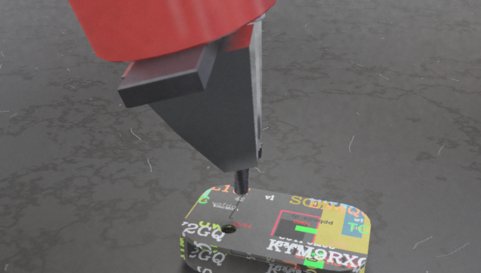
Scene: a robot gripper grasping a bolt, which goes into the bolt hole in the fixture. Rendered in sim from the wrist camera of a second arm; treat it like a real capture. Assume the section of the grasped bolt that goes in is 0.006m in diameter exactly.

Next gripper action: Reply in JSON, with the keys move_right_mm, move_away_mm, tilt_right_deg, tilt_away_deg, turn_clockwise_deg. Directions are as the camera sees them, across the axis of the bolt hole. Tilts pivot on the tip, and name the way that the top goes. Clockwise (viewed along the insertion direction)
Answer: {"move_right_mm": -5.0, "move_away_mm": -0.6, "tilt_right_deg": 0, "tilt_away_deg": 6, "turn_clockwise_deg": 0}
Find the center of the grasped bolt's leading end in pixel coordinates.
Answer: (241, 190)
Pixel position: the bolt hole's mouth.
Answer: (228, 226)
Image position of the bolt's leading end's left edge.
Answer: (233, 190)
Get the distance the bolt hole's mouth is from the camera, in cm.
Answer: 19.3 cm
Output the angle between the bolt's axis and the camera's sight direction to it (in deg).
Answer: 52°
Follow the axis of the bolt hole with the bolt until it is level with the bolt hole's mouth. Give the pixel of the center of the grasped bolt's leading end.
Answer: (240, 225)
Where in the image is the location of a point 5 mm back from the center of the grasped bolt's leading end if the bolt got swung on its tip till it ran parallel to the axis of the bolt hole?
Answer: (241, 179)
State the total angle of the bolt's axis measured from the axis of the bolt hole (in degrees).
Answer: 6°
